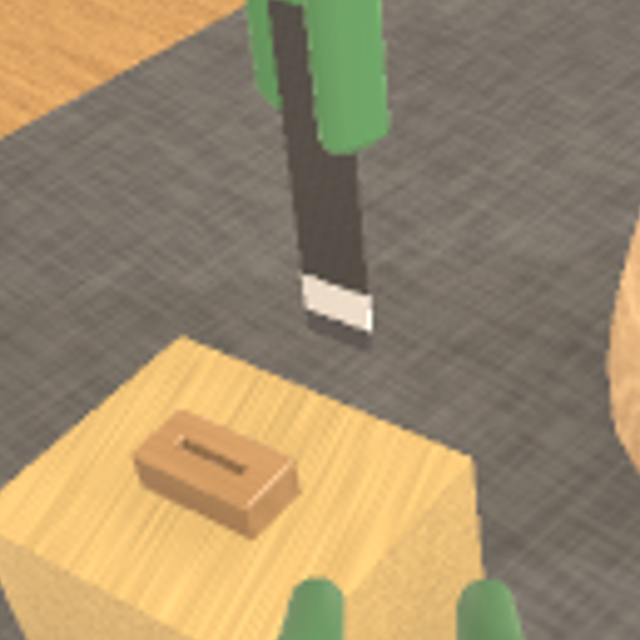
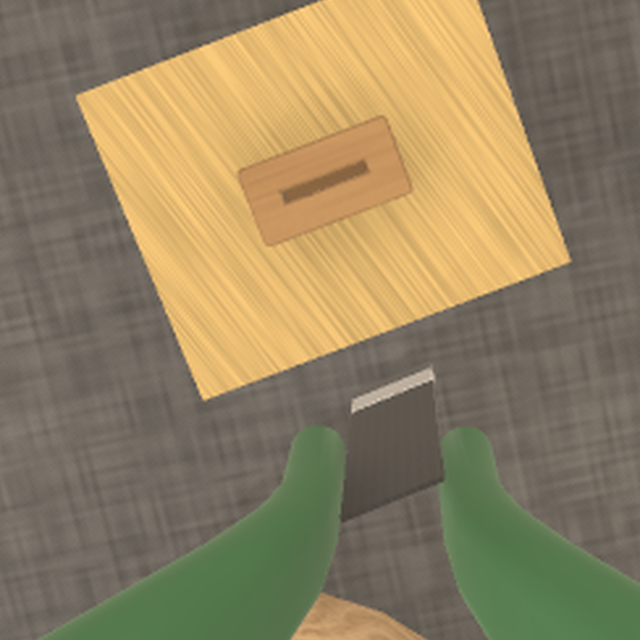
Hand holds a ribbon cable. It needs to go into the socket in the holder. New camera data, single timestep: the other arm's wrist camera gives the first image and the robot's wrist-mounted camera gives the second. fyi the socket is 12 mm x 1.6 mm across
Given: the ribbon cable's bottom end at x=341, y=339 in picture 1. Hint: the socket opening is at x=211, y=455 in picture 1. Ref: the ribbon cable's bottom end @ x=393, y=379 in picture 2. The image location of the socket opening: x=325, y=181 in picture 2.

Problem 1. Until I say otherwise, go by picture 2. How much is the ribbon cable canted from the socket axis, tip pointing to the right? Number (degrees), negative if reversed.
0
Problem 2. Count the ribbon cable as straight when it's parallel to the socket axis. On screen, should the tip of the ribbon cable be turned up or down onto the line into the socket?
down
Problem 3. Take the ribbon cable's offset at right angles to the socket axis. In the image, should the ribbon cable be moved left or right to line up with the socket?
Left
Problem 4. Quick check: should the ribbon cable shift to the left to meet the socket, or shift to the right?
It should shift to the left.
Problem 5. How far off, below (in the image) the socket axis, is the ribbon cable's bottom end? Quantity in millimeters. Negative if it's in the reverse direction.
26.9
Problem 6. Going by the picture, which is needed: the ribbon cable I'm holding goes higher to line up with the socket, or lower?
higher
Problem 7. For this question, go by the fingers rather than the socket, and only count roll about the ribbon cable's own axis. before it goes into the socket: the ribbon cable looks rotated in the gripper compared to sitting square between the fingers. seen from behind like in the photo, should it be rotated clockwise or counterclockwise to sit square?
clockwise
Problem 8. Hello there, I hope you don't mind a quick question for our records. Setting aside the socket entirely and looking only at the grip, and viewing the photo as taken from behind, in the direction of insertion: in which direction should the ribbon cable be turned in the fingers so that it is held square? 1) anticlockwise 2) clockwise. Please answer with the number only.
2
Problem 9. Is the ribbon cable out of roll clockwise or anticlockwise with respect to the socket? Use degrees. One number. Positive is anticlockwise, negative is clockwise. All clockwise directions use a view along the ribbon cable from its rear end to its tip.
2
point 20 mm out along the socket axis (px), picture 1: x=180, y=342
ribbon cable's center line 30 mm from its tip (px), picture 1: x=321, y=158
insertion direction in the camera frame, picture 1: [0.08, 0.68, 0.73]
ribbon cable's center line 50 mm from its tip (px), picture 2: x=392, y=497
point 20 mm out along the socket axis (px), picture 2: x=316, y=188
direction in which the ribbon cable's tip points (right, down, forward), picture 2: [-0.03, -0.24, 0.97]
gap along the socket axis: 0.3 mm
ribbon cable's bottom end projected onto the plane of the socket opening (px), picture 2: x=393, y=379
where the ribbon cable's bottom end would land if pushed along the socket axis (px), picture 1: x=341, y=341
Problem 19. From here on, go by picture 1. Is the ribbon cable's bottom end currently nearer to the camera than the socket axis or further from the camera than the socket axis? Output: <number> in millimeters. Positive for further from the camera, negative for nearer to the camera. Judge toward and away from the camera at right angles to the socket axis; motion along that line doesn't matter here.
18.4
